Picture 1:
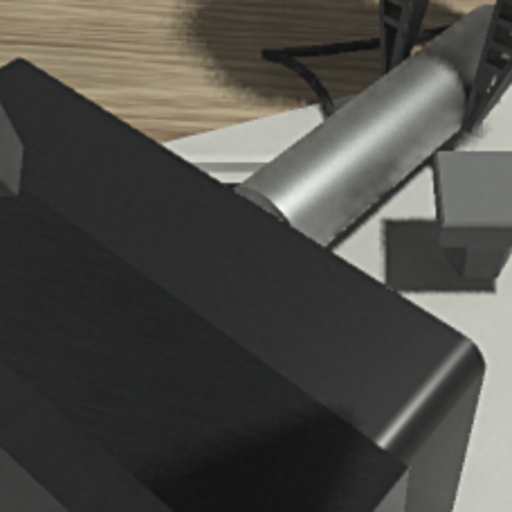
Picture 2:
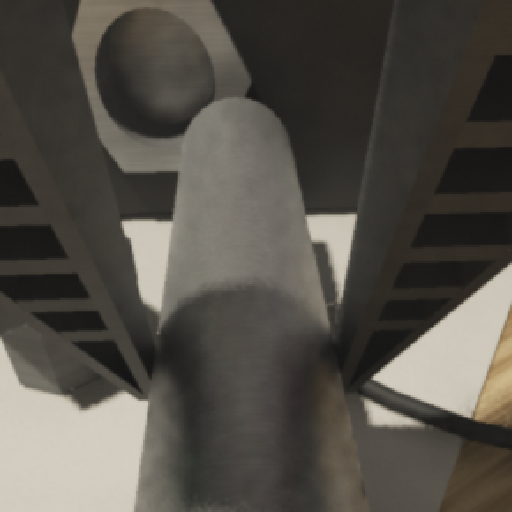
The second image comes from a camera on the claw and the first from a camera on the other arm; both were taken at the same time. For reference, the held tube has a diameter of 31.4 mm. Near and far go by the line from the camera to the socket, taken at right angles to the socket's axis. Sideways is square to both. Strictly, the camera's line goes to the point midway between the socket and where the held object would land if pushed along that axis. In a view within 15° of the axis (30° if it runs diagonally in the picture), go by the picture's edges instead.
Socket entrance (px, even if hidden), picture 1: [261, 293]
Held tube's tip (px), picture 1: [263, 231]
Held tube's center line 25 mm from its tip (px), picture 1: [316, 188]
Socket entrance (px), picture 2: [156, 83]
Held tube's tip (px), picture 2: [237, 160]
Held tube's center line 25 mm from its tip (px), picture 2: [238, 199]
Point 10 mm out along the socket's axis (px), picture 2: [152, 91]
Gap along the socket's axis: 24.9 mm
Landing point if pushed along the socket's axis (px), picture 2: [236, 133]
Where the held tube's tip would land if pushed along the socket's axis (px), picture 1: [205, 282]

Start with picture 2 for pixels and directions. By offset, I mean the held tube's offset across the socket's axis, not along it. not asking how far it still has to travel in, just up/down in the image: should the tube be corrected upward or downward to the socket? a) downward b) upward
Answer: b

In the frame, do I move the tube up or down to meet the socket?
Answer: up

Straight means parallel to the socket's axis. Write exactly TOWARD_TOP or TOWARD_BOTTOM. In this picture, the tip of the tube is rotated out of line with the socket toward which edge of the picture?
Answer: TOWARD_TOP

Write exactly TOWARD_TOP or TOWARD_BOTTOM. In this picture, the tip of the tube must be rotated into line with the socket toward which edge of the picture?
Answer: TOWARD_BOTTOM

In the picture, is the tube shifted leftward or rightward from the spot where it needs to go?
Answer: It's shifted rightward.

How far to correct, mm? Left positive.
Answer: 23.4 mm

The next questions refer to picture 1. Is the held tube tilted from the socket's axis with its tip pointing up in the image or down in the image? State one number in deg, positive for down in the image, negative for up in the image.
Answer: -2

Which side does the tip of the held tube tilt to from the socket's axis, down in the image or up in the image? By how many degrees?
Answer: 2° up

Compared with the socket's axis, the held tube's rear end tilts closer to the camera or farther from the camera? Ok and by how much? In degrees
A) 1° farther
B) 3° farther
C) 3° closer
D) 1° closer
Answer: B

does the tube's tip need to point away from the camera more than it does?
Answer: yes
